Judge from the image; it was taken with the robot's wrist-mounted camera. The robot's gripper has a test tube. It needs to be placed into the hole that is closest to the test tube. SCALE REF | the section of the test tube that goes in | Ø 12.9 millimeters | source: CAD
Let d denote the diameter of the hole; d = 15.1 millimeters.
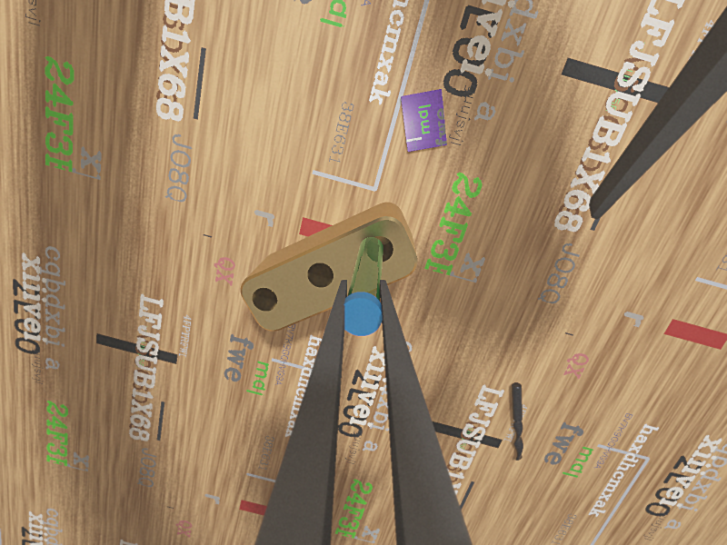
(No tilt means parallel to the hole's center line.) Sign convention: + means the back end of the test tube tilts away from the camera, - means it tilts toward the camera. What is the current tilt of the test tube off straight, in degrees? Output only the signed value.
+2.2
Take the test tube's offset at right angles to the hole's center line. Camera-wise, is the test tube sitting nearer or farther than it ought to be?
nearer
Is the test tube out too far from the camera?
No
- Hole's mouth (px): [379, 249]
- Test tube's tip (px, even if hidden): [371, 247]
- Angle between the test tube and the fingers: 5.7 deg
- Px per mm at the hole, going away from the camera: 1.7
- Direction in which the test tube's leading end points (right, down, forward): [0.07, -0.37, 0.93]
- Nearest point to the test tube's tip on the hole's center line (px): [379, 251]
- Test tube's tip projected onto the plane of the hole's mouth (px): [371, 246]
